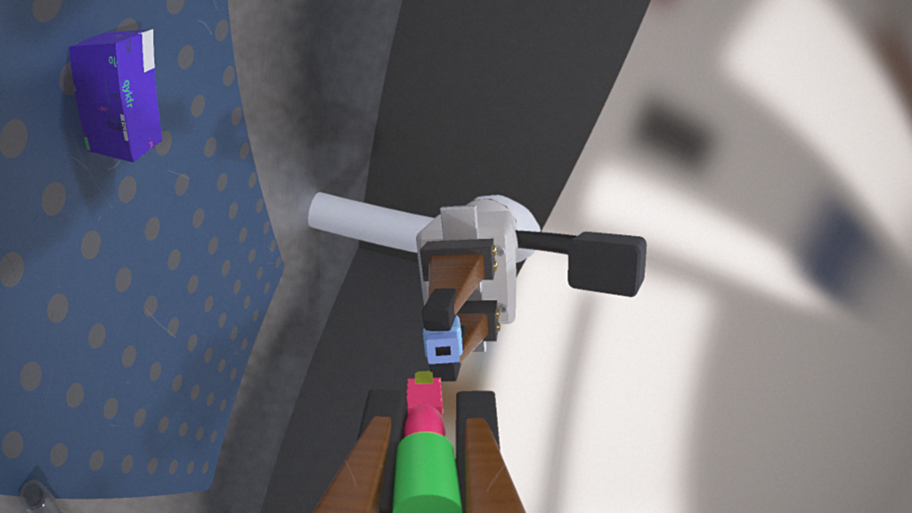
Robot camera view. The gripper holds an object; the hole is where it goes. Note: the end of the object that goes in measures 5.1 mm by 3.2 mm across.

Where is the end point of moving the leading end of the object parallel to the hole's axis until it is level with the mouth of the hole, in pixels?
[426, 344]
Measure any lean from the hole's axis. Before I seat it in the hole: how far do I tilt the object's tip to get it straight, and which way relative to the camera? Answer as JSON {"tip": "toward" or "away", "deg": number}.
{"tip": "away", "deg": 1.7}
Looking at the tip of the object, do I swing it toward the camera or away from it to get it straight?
Away
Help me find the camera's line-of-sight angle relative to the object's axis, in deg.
29.3 degrees
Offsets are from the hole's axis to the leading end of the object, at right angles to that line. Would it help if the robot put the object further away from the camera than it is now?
Yes
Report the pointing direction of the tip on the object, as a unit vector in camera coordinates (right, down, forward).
[-0.09, -0.19, 0.98]
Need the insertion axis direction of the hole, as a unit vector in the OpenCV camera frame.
[-0.04, -0.16, 0.99]
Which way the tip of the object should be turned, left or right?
It should be turned to the right.
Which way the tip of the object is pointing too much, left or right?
It points too much to the left.
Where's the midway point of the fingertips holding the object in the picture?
[432, 403]
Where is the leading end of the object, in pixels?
[424, 373]
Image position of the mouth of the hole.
[443, 351]
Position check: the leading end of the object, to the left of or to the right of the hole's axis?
Left
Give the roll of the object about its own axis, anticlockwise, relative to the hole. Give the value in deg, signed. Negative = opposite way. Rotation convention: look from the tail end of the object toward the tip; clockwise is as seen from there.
-2.8
